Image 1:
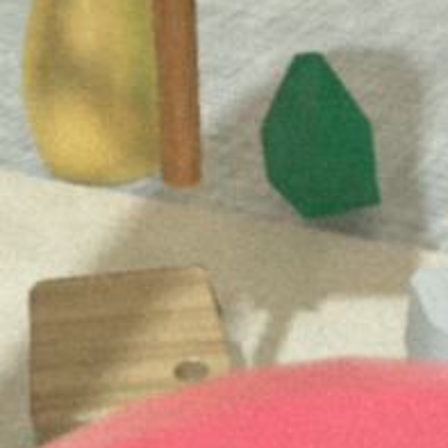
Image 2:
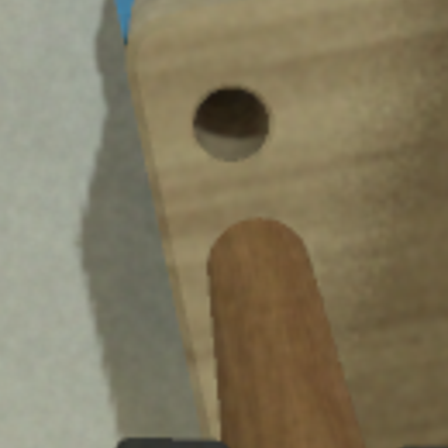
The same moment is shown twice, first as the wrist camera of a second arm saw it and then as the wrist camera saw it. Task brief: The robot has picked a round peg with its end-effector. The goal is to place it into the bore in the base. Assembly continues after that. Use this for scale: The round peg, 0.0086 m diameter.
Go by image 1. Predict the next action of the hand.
It's lined up and straight, so push it straight in.
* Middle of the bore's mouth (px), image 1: (191, 369)
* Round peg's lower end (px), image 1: (182, 178)
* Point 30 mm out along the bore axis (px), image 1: (186, 265)
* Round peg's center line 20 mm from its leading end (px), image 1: (178, 88)
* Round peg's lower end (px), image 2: (258, 267)
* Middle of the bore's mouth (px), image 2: (231, 125)
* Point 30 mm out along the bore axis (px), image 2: (244, 195)
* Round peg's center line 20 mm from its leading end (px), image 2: (275, 356)
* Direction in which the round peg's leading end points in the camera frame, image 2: [0.03, -0.26, 0.97]
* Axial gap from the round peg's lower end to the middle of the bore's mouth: 51.9 mm
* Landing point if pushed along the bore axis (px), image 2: (231, 126)
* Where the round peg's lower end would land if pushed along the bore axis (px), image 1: (191, 369)
